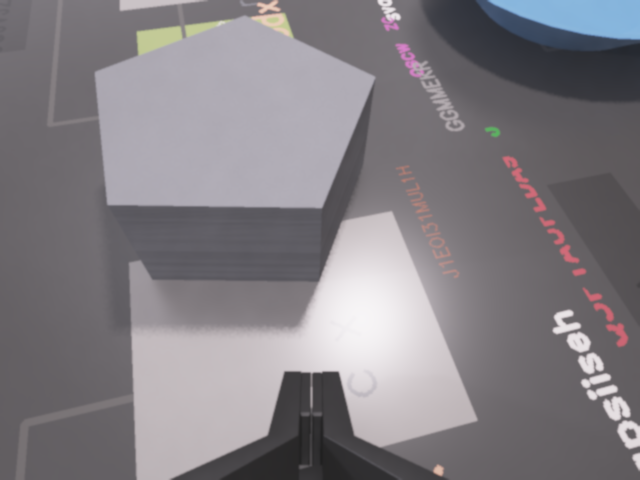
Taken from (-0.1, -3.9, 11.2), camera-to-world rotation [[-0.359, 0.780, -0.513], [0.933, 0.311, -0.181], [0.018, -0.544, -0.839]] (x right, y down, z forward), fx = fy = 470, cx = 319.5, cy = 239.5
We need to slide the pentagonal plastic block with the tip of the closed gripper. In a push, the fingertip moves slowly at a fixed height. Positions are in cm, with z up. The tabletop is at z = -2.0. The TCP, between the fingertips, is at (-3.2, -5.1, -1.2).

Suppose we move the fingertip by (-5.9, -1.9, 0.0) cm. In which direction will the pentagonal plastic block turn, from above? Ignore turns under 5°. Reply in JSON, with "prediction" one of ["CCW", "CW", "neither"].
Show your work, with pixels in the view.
The push goes from (311, 395) to (325, 205).
In the view, it goes mostly up.
The center of mass is at (239, 152). Projected to the push's height, it's at (243, 176).
The push's line passes right of the center of mass.
Pushing up, right of the center of mass, turns it counterclockwise.
Answer: {"prediction": "CCW"}
